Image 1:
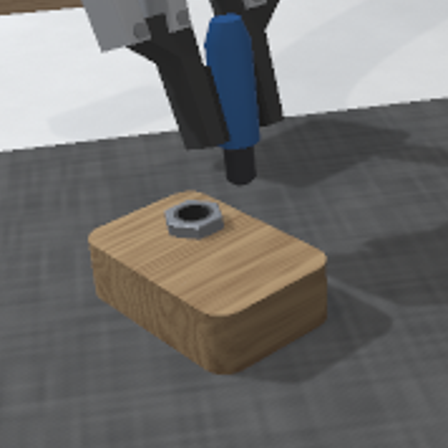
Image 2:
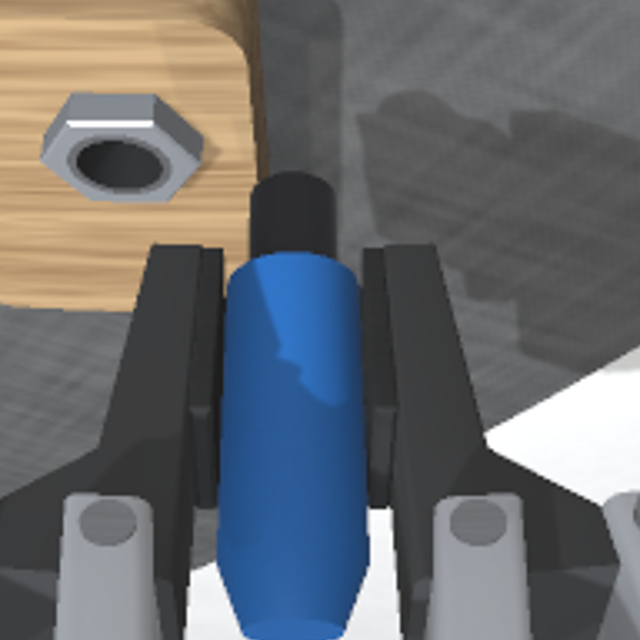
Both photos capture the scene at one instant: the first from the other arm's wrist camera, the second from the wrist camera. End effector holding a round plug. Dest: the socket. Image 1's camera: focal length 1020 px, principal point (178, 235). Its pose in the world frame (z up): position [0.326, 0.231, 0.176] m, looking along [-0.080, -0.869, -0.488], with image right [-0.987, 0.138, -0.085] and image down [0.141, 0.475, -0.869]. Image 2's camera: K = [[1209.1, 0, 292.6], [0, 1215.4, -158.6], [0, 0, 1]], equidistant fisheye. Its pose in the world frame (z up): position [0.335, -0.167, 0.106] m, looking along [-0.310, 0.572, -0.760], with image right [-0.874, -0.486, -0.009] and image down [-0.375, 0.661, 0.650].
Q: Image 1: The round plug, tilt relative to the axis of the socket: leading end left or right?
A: Right
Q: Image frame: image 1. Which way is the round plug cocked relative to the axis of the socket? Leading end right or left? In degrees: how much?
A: 2° right
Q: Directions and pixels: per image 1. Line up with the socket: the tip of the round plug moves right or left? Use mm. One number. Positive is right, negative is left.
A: -16
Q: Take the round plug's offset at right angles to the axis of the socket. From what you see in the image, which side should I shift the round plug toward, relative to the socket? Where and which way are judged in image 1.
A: The left
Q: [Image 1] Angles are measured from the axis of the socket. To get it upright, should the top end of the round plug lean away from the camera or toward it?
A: toward
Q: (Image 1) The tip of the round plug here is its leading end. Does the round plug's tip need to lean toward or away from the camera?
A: It needs to lean away from the camera.
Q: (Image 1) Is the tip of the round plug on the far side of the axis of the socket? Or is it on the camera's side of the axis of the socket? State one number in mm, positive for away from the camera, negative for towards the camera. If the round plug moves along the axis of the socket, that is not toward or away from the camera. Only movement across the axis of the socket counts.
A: 13
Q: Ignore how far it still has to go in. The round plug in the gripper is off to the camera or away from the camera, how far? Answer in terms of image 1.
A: Away from the camera, 13 mm.
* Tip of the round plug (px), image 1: (241, 181)
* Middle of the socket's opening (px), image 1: (193, 212)
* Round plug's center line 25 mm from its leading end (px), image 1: (234, 107)
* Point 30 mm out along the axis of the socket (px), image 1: (185, 124)
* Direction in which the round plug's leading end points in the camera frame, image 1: [0.12, 0.89, 0.43]
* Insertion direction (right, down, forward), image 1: [0.08, 0.87, 0.49]
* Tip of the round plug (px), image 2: (293, 188)
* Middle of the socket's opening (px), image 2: (119, 165)
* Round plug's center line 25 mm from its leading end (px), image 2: (293, 376)
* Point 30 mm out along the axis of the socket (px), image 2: (93, 395)
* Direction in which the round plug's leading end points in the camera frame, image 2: [0.00, -0.59, 0.81]
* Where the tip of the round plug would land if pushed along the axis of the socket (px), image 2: (293, 165)
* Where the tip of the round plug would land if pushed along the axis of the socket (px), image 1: (242, 190)
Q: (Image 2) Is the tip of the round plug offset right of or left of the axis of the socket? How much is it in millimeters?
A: 21 mm right
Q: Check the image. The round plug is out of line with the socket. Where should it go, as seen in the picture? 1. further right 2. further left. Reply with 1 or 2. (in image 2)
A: 2
